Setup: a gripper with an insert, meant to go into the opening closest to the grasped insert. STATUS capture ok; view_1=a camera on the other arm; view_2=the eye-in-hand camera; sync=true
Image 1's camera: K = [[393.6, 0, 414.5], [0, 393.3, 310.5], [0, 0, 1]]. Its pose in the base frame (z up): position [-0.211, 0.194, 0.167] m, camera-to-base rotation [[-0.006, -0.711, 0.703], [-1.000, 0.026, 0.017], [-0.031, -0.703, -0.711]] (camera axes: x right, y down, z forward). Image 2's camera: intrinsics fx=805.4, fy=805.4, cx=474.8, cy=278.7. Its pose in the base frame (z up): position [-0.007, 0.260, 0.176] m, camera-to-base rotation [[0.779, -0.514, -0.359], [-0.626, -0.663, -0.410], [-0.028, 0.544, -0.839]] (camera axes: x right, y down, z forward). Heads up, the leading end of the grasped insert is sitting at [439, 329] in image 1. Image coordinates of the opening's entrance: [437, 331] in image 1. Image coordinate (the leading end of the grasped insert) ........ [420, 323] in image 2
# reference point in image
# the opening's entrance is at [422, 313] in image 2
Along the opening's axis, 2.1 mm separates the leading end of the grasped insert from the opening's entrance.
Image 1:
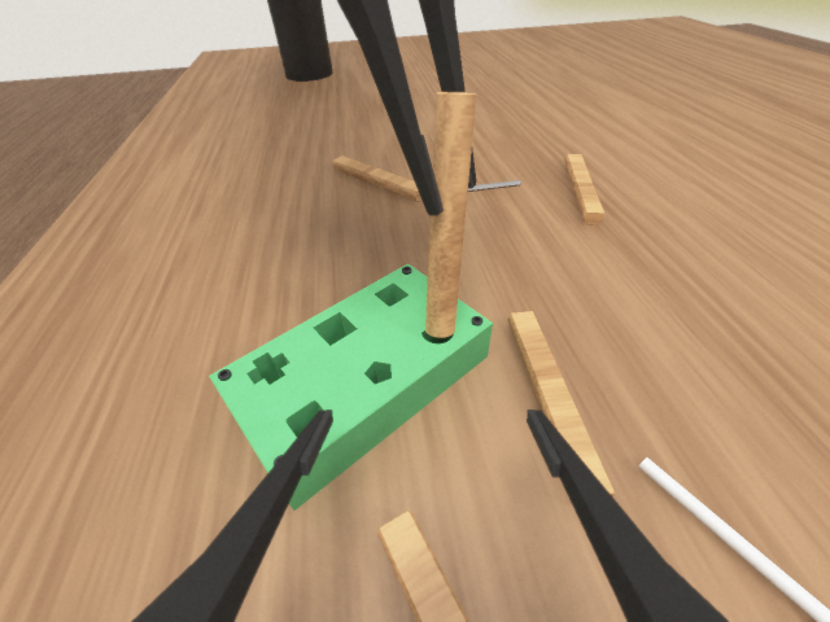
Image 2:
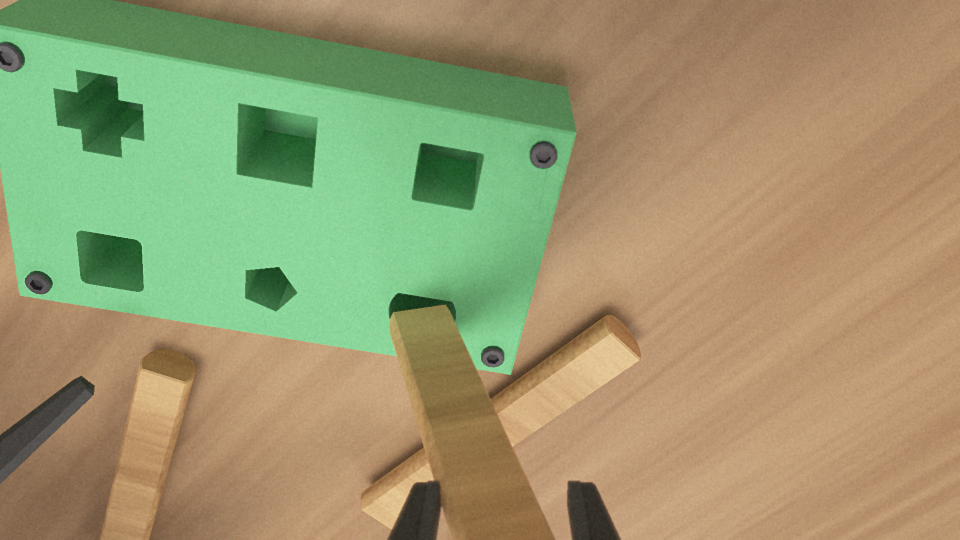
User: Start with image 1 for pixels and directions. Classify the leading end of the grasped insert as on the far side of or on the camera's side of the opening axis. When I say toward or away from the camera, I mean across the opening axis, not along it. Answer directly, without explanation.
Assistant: Camera's side
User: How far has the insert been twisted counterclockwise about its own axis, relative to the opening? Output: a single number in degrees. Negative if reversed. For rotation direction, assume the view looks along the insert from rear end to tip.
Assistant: 12
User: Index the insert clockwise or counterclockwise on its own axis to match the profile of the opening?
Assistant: Clockwise
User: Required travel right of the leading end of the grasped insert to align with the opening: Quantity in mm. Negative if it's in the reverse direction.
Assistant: -1
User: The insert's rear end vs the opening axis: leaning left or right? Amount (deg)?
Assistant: Right, 2°
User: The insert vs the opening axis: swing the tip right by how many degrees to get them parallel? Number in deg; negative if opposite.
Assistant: 2
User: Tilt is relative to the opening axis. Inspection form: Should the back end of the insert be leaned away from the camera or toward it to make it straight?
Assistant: The back end should be leaned 17° toward the camera.
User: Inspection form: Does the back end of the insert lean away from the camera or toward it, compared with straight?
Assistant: The back end leans 17° away from the camera.
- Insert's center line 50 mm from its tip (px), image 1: [446, 225]
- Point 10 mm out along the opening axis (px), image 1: [437, 316]
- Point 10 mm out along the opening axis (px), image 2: [418, 340]
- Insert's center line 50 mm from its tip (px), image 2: [471, 457]
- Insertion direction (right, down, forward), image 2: [0.03, -0.54, 0.84]
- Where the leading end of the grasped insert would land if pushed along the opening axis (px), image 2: [421, 318]
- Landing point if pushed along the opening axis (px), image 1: [439, 332]
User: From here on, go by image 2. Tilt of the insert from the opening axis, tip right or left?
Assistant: Left
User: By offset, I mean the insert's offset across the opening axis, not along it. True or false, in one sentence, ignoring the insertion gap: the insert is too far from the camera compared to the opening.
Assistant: True, it is too far from the camera.
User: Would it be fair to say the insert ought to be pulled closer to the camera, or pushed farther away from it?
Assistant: pulled
